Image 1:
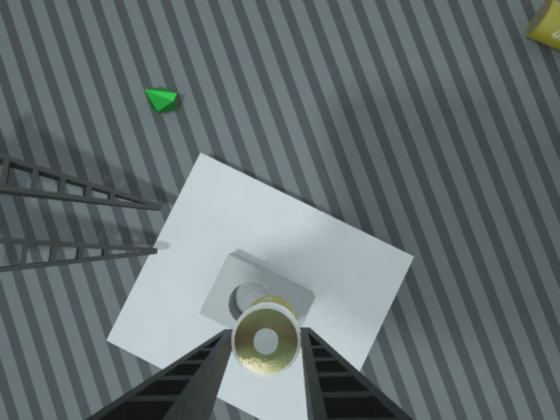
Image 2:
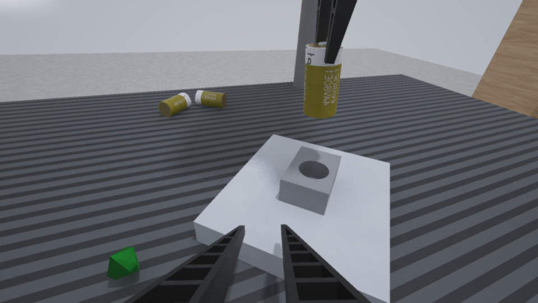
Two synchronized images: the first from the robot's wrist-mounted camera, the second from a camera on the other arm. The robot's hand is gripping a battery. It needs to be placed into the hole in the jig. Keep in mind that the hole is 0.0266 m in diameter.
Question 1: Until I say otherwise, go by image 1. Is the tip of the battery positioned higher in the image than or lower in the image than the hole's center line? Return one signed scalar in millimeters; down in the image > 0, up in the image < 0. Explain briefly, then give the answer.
Leading end at (270, 322), hole at (250, 304)
Gap along the axis ≈ 47.3 mm
Pushed straight in, it lands at (274, 304)
Its miss has a component of 0.4 px down in the image
Scale that way ≈ 1.66 px/mm
Offset = 0.4 / 1.66 = 0.2 mm
So: +0.2
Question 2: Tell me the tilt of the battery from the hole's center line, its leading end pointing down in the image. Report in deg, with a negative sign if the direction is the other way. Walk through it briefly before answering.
Leading end at (270, 322)
50 mm back along its center line: (266, 340)
If it were straight, that would be at (264, 353)
The difference has a component of 12.2 px up in the image
At about 2.77 px/mm, that's 12.2 / 2.77 = 4.4 mm
Its rear end leans asin(4.4 / 50) = 5° that way, so its leading end points down in the image
So: +5
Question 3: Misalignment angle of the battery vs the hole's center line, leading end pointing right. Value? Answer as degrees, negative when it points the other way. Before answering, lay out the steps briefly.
Leading end at (270, 322)
50 mm back along its center line: (266, 340)
If it were straight, that would be at (264, 353)
The difference has a component of 1.0 px right
At about 2.72 px/mm, that's 1.0 / 2.72 = 0.4 mm
Its rear end leans asin(0.4 / 50) = 0° that way
So: 0
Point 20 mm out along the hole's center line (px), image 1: (246, 310)
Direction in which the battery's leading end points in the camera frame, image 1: [0.01, 0.14, 0.99]
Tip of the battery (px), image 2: (319, 112)
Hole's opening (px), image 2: (313, 169)
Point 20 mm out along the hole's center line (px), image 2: (317, 150)
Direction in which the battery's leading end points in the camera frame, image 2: [0.04, 0.84, 0.55]
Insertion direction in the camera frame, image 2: [-0.05, 0.83, 0.55]
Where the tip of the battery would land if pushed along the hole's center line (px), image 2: (310, 160)
